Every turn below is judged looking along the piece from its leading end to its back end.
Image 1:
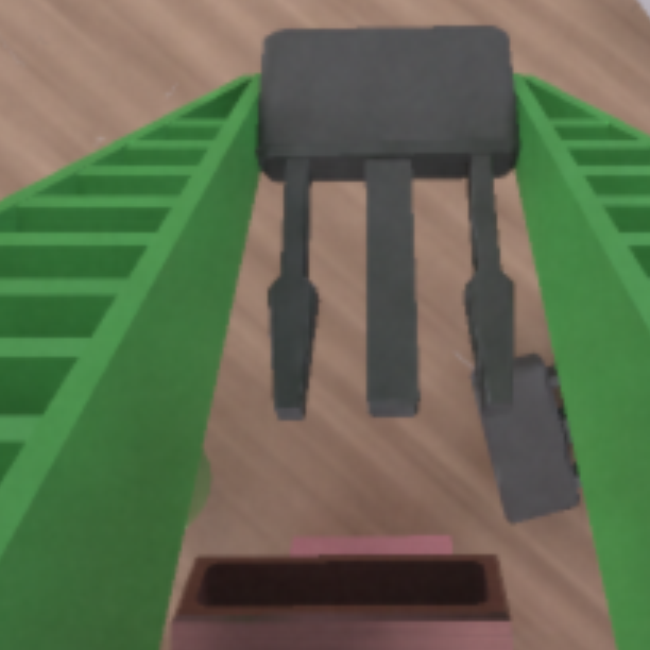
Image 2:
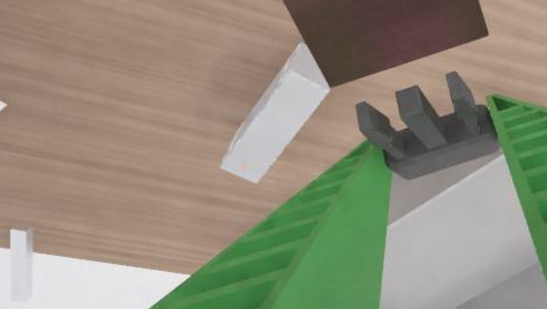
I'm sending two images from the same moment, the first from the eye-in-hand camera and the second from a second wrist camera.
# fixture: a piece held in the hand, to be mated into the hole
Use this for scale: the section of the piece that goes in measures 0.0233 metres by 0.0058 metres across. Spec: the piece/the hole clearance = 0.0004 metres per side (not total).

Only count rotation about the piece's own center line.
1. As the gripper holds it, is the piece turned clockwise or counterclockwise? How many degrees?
0 deg
